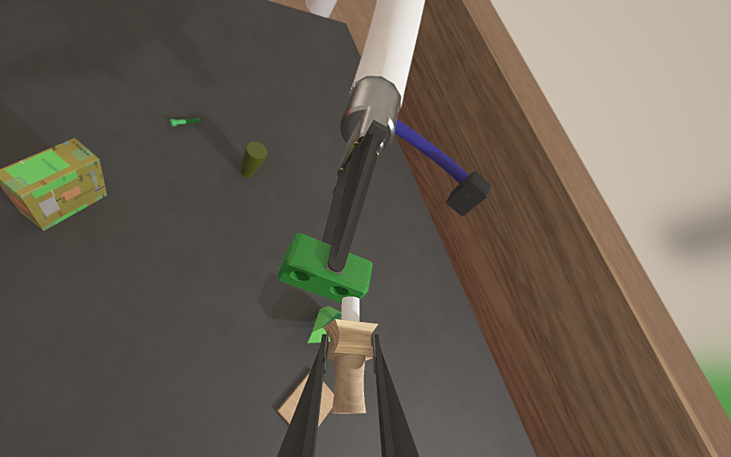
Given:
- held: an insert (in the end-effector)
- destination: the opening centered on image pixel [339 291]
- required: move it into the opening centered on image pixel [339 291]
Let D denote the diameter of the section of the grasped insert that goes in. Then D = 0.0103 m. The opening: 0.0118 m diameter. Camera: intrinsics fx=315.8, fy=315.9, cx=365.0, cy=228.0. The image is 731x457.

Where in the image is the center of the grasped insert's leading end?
(350, 299)
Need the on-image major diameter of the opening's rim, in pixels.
18 px
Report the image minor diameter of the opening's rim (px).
8 px
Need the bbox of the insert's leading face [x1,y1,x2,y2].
[342, 296, 359, 301]
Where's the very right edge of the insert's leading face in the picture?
(358, 299)
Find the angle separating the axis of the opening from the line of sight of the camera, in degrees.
63°
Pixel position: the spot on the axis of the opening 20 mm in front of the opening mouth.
(332, 320)
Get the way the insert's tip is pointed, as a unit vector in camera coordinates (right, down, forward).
[-0.01, -0.86, 0.52]
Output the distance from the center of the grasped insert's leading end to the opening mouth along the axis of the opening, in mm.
11.5 mm
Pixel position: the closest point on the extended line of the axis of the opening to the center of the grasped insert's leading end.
(335, 307)
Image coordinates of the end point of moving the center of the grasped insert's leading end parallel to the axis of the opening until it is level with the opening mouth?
(354, 282)
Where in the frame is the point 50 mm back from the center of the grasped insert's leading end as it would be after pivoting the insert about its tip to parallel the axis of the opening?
(331, 391)
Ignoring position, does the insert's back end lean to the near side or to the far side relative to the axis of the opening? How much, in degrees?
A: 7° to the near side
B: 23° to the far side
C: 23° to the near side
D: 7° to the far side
D
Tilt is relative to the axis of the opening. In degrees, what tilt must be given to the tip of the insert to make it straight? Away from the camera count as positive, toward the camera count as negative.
+7°
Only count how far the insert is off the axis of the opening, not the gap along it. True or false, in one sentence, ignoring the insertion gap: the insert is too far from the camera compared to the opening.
False, it is not too far from the camera.
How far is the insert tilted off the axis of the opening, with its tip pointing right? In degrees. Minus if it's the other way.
-11
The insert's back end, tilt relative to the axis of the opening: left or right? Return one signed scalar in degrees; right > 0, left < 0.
11
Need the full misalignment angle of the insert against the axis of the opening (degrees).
13°
